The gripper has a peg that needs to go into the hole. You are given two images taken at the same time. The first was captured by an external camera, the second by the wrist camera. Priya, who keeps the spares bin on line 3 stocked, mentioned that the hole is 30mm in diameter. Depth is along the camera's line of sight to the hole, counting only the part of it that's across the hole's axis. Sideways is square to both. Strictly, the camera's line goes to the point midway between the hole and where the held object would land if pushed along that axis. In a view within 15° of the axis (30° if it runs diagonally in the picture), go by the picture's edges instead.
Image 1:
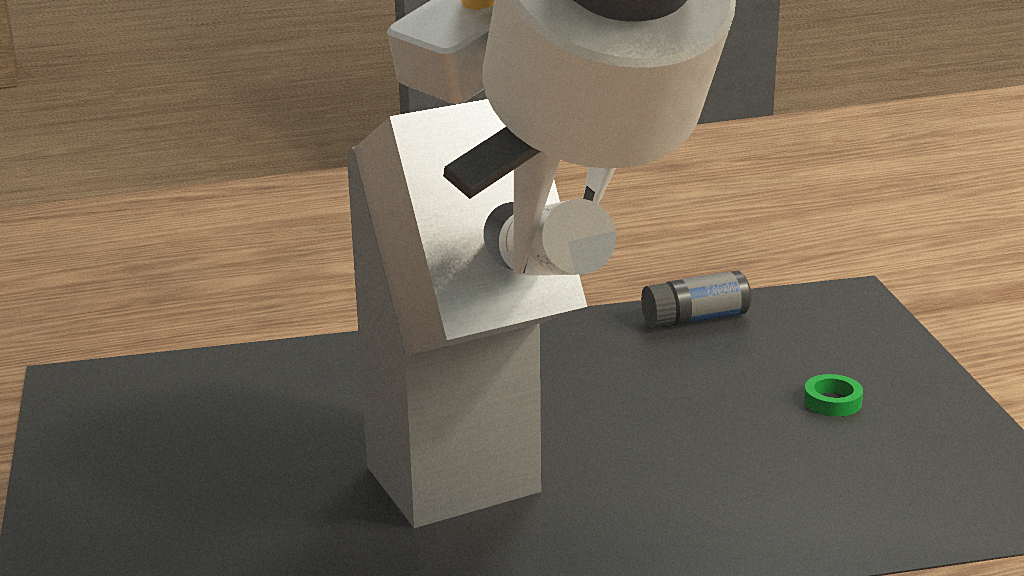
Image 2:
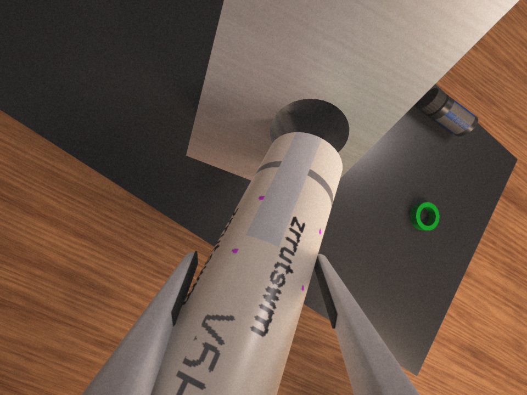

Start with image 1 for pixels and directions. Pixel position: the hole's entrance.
(516, 236)
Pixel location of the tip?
(531, 242)
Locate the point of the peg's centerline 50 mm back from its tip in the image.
(558, 239)
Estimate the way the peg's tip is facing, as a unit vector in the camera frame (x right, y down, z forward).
[-0.20, 0.00, 0.98]
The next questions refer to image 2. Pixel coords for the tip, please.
(304, 163)
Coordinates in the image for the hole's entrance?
(308, 134)
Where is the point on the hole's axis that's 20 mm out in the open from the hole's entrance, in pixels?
(306, 171)
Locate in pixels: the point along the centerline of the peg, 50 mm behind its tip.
(251, 287)
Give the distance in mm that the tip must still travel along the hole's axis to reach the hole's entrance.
10.7 mm
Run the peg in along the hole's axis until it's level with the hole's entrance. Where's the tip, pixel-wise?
(305, 144)
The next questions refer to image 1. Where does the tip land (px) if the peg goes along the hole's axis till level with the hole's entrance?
(522, 246)
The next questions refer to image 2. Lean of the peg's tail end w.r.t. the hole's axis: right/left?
Left
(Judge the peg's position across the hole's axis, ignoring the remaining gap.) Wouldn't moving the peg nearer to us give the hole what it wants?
Yes
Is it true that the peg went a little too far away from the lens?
Yes
